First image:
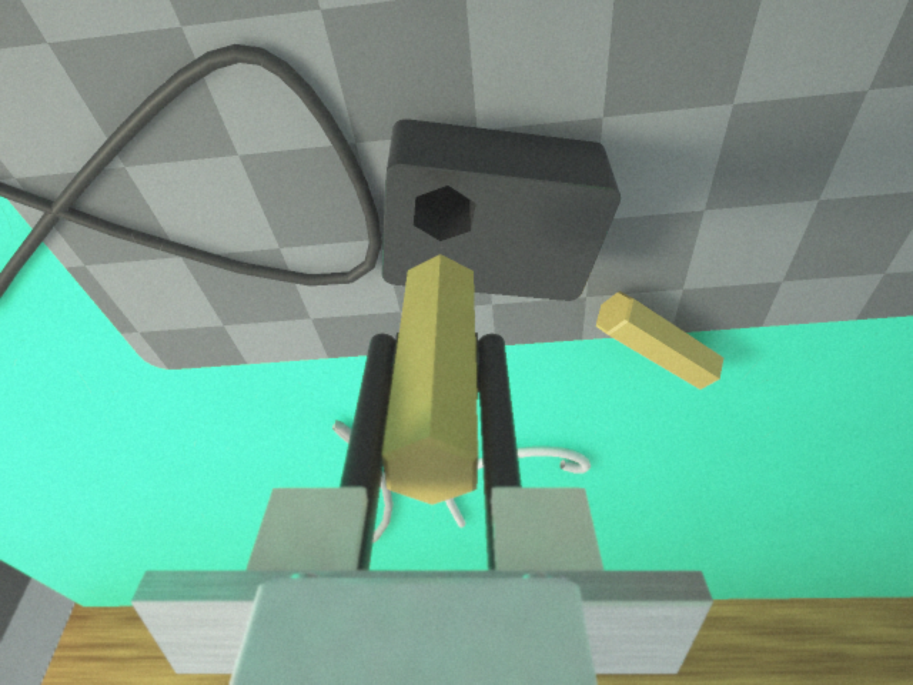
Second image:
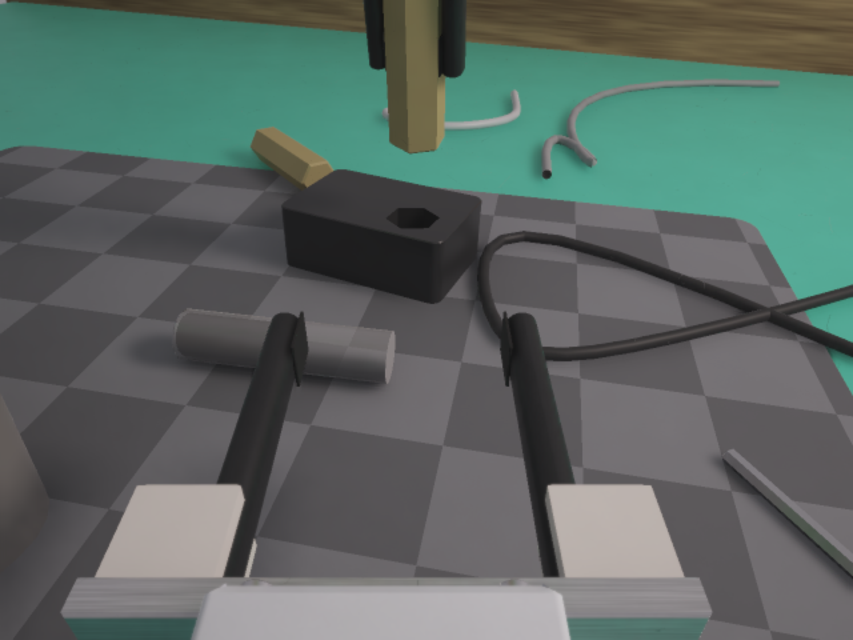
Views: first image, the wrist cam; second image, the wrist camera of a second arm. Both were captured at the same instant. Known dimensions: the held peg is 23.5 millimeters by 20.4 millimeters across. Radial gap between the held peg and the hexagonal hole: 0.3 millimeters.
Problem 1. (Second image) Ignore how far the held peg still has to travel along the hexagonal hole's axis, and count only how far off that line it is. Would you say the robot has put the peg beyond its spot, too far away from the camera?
Yes
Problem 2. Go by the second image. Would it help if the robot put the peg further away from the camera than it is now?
No
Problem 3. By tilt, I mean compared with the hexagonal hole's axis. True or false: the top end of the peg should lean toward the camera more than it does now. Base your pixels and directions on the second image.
False
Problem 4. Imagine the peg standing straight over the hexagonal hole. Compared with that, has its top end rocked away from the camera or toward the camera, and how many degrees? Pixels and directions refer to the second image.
Toward the camera, 9 degrees.
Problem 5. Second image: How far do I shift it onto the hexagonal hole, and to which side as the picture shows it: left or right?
1.1 mm to the left
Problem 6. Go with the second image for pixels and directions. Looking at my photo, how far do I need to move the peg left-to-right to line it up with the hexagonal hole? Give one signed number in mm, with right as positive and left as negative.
-1.1 mm
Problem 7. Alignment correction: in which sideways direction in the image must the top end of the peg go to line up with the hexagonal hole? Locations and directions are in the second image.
Right
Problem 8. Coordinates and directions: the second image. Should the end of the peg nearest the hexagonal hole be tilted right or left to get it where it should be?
left
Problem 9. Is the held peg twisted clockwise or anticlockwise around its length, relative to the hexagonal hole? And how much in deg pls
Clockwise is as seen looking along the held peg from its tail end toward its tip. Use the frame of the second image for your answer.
Anticlockwise, 7 degrees
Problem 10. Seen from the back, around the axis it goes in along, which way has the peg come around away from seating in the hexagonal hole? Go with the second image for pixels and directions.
Counterclockwise
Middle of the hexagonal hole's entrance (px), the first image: [444, 214]
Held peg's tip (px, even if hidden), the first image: [441, 284]
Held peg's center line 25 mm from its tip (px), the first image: [438, 333]
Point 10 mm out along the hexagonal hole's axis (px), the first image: [443, 232]
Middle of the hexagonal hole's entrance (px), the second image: [412, 217]
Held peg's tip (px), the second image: [417, 142]
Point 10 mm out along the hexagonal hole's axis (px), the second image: [413, 197]
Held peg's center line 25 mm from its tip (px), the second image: [416, 83]
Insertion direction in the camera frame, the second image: [-0.03, 0.82, 0.57]
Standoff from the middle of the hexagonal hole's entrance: 34.0 mm
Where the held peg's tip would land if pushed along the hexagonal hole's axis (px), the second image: [415, 216]
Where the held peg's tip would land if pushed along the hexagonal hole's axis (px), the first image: [442, 219]
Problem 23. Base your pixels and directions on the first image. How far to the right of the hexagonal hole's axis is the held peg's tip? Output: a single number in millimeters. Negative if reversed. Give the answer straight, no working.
-0.5
